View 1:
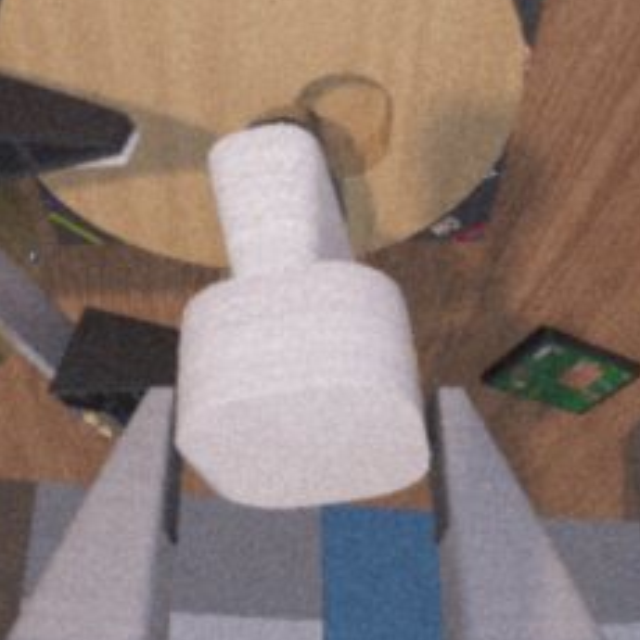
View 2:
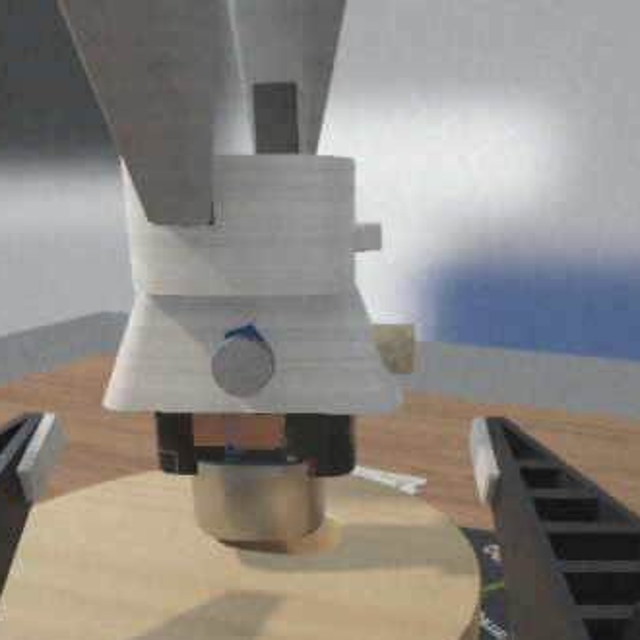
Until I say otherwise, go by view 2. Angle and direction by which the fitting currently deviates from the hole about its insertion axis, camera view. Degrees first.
14° counterclockwise
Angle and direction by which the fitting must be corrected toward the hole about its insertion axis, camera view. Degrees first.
14° clockwise
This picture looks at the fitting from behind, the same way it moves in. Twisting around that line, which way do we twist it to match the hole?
Clockwise.
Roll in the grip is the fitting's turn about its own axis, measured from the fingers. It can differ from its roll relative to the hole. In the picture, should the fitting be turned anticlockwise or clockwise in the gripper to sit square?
clockwise
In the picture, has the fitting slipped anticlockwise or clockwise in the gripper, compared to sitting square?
anticlockwise
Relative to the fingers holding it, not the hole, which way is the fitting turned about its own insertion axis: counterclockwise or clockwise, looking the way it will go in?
Counterclockwise
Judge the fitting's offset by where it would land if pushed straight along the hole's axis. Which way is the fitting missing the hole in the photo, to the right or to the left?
It's missing it to the left.
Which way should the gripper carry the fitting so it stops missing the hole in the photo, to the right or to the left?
It should carry it to the right.
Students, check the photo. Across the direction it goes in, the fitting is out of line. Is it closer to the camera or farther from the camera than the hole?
Closer
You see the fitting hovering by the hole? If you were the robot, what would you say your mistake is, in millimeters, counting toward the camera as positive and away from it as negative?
+9.8 mm
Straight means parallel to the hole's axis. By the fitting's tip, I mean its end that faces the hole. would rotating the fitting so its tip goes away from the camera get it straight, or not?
yes
